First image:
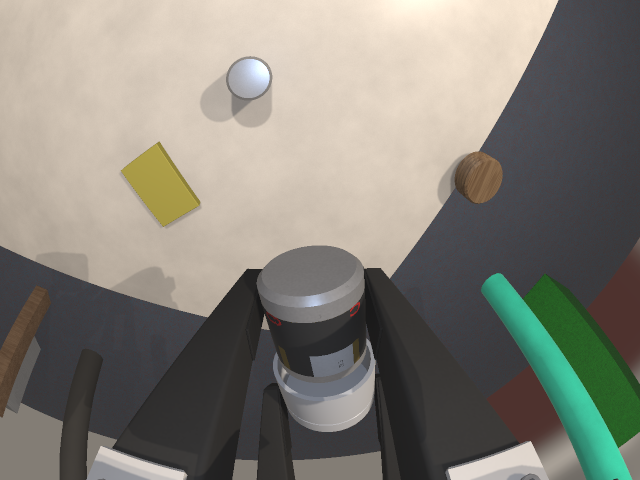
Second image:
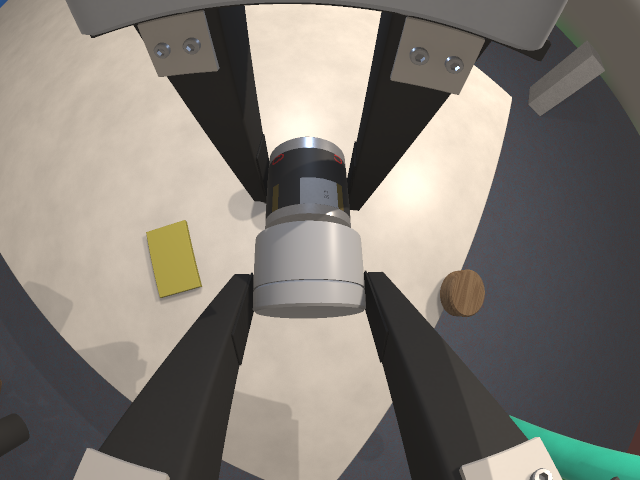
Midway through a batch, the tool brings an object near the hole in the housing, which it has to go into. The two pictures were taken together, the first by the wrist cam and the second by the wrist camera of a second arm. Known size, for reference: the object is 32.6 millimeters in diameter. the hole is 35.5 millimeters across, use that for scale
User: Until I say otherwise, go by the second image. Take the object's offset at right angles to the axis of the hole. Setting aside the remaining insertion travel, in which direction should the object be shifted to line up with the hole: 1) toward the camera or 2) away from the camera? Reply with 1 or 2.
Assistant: 1
